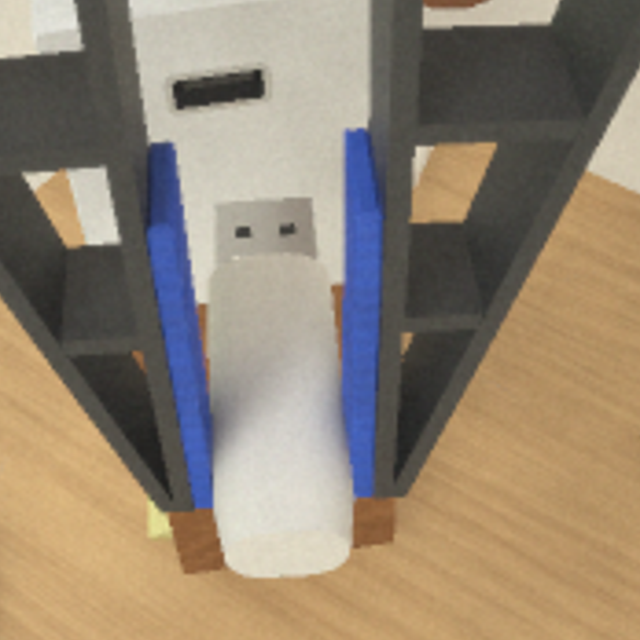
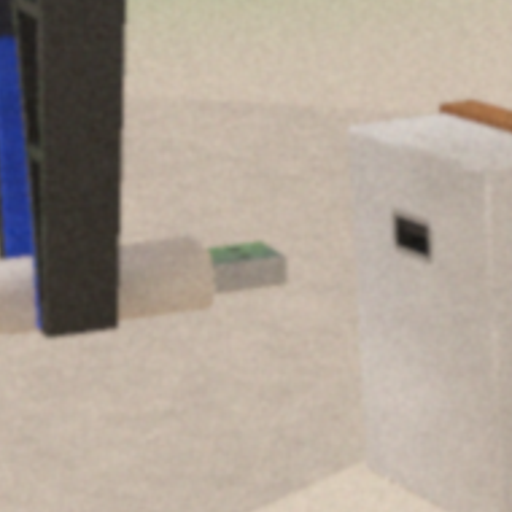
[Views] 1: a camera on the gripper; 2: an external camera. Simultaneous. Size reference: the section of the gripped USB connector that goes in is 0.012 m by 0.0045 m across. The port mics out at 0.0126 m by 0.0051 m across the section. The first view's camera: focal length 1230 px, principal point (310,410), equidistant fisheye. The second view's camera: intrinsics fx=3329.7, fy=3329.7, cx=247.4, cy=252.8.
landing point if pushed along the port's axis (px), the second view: (420,240)
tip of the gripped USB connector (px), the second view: (274,262)
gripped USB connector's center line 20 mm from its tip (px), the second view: (152,278)
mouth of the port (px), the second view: (412,235)
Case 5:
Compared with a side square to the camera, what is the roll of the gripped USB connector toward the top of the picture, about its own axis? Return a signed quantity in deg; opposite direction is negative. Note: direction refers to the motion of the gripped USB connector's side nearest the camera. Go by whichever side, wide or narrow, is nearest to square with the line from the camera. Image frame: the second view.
-15
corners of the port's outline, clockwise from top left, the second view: (394,214), (428,226), (430,258), (396,244)
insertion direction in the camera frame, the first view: [-0.15, -0.79, 0.59]
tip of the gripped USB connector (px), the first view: (263,211)
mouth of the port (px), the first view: (218,89)
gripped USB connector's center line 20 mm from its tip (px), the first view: (272,334)
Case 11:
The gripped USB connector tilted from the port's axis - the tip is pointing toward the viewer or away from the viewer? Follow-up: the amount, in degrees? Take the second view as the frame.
toward, 5°
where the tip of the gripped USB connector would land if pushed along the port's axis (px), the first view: (240,87)
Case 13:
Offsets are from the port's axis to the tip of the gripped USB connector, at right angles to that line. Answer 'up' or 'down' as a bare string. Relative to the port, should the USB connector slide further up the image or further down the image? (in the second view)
up
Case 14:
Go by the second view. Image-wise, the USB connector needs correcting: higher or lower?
Higher
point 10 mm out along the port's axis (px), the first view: (226,135)
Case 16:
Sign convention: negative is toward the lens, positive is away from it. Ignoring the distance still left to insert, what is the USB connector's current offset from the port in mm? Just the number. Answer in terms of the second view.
-3
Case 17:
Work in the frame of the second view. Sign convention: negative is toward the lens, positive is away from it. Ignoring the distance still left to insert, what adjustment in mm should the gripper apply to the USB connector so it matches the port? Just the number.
3
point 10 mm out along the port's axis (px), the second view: (355,244)
